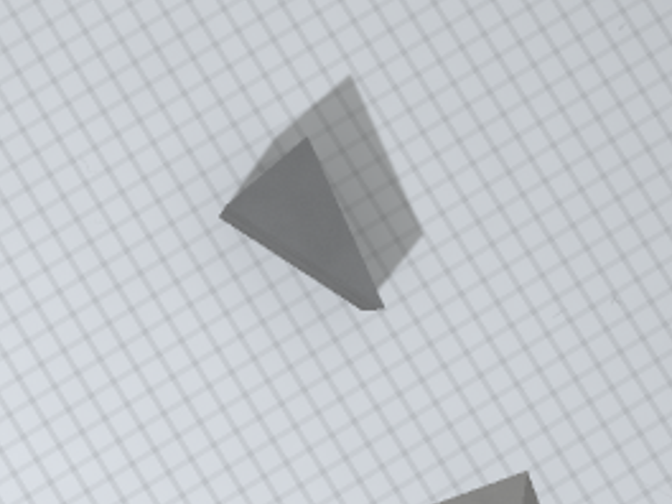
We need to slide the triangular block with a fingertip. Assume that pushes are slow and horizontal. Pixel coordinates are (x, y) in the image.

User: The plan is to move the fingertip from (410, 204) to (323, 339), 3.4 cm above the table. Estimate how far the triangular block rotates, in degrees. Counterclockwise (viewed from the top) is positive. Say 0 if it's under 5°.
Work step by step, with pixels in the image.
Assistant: In the image, it goes mostly down.
The center of mass is at (298, 222). Projected to the push's height, it's at (304, 218).
The push's line passes right of the center of mass.
Pushing down, right of the center of mass, turns it clockwise.
Answer: -37
